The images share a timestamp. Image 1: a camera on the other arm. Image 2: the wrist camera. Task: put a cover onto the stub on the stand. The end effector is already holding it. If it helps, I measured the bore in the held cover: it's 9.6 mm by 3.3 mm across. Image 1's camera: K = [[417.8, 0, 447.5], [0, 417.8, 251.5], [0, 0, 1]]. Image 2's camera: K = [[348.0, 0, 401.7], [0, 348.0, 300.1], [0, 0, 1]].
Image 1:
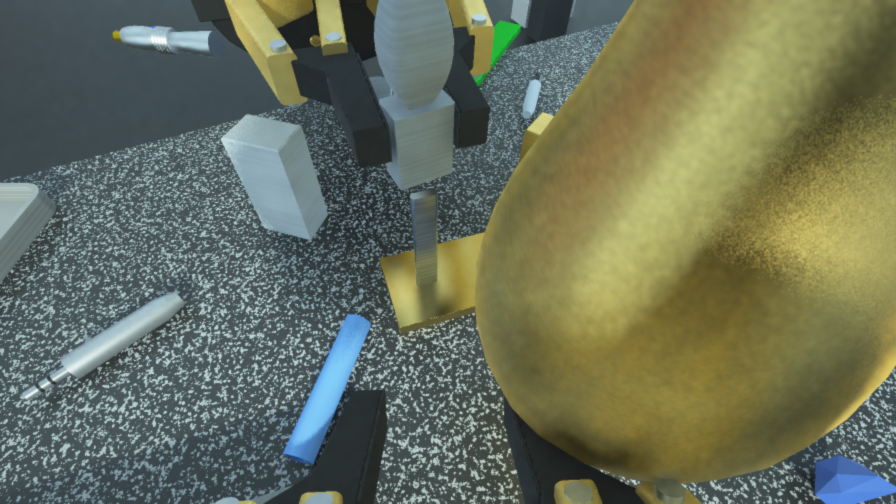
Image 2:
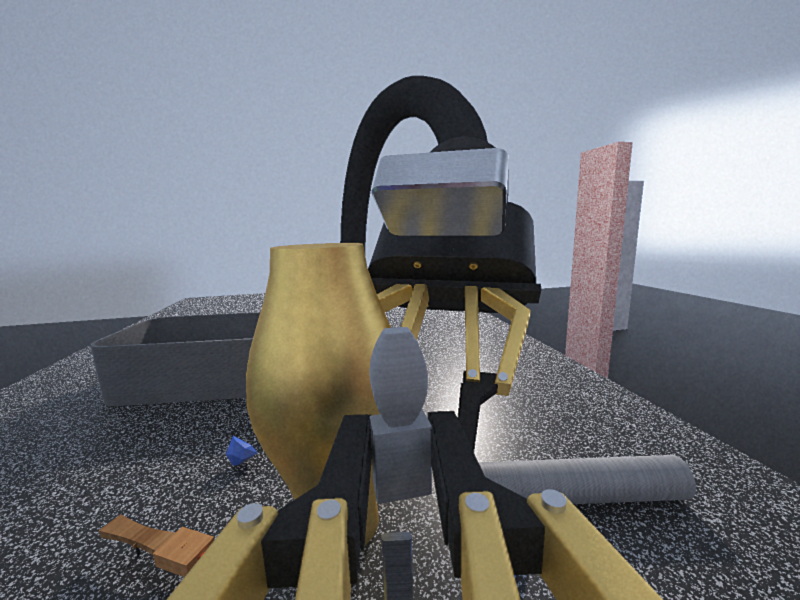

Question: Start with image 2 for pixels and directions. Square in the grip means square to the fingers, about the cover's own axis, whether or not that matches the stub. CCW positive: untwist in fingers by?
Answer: -10°
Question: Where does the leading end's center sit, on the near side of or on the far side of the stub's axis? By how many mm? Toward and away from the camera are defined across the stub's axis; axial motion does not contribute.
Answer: Far side, 4.1 mm
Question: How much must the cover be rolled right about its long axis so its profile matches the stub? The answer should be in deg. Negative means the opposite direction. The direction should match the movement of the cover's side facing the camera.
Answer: -10
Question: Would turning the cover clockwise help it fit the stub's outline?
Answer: Yes.
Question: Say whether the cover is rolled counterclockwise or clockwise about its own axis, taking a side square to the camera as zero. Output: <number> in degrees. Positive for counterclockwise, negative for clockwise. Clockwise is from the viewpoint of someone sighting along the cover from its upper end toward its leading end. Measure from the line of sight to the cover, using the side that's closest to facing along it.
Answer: 10
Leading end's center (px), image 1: (419, 171)
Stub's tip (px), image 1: (423, 194)
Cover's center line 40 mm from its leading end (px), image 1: (413, 25)
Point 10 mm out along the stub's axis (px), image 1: (423, 169)
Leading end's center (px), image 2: (401, 487)
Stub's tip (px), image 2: (396, 536)
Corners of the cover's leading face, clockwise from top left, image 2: (372, 480), (423, 471), (432, 495), (377, 505)
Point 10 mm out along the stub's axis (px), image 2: (395, 508)
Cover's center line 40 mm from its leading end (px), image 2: (397, 363)
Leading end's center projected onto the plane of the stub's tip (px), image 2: (403, 524)
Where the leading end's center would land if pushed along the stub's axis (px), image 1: (421, 204)
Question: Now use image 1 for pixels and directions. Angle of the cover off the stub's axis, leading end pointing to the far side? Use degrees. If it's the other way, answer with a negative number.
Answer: 0
